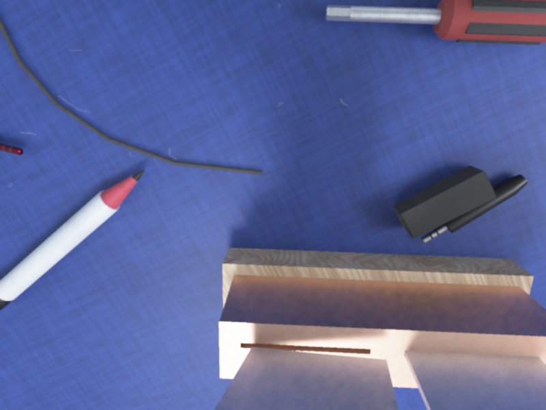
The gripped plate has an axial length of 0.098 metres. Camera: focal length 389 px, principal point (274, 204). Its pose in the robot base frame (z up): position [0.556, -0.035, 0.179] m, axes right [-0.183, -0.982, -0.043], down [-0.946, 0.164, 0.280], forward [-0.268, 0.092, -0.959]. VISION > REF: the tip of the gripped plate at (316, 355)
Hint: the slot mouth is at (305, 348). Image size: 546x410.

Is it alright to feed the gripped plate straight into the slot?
Not yet. Tilt the gripped plate's tail end 7° to the right and 14° away from the viewer, pivoting on its tip. Move the gripped plate 4.4 mm to the left. Then guide it straight in.
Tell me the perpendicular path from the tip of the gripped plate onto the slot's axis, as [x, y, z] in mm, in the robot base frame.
[0.1, 4.4, 0.0]
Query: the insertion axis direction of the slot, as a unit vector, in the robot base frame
[0.00, 0.00, -1.00]
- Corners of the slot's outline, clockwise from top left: (240, 342), (371, 348), (370, 354), (240, 348)
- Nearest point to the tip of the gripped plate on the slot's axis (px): (305, 357)
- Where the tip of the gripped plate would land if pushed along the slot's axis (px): (316, 347)
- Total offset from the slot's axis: 4.4 mm
